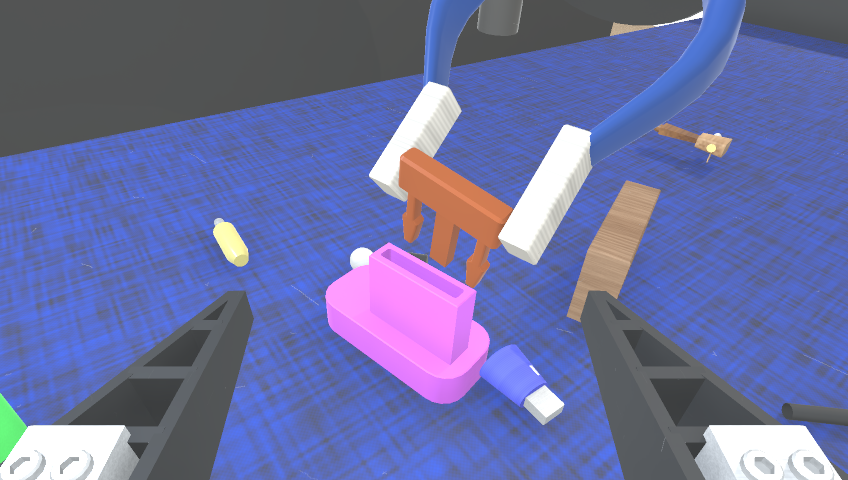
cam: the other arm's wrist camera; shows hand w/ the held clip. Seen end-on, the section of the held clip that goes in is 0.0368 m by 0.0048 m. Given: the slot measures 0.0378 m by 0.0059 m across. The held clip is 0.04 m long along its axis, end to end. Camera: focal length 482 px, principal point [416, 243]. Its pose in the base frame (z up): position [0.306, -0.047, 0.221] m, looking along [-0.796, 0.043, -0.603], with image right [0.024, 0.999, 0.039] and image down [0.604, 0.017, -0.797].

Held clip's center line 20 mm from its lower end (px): [447, 223]
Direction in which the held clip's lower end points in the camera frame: [-0.07, 0.62, 0.78]
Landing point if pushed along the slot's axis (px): [439, 276]

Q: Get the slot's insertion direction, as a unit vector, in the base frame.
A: [0.00, 0.00, -1.00]

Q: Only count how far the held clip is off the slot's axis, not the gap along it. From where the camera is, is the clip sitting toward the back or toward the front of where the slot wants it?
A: front

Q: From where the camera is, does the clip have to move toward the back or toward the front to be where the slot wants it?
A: back

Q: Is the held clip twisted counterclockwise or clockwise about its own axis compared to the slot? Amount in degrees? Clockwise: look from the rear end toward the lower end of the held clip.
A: 0°

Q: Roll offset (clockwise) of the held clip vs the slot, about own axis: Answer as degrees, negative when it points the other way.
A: 0

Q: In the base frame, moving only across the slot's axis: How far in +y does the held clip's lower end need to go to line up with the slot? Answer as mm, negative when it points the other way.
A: -7.1
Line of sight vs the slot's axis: 50°
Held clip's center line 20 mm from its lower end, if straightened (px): [445, 213]
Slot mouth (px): [420, 271]
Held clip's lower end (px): [441, 258]

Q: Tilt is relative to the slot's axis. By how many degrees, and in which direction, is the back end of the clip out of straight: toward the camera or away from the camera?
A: 15°, toward the camera
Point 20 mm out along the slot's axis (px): [423, 229]

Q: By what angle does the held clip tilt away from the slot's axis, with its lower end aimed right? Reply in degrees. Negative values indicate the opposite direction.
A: -3
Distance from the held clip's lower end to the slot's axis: 7.6 mm
